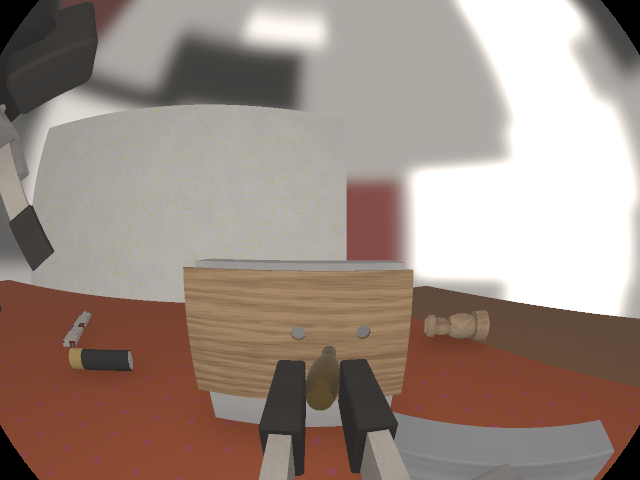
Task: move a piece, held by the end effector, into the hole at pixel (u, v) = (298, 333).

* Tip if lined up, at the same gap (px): [297, 338]
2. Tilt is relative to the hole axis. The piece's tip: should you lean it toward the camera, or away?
toward
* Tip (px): [329, 352]
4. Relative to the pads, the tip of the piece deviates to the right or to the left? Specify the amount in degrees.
6 degrees right
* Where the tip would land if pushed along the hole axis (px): [328, 346]
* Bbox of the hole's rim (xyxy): [290, 326, 305, 340]
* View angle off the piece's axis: 11 degrees
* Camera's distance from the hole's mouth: 11.5 cm
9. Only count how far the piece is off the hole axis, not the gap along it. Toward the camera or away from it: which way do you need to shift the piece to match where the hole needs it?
Toward
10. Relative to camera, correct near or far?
Near
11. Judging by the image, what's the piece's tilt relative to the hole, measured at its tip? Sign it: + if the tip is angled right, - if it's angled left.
6°
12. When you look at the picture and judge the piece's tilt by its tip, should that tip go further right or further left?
The tip should go further left.
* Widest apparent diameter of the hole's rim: 15 px
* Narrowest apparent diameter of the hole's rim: 13 px
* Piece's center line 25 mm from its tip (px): [326, 365]
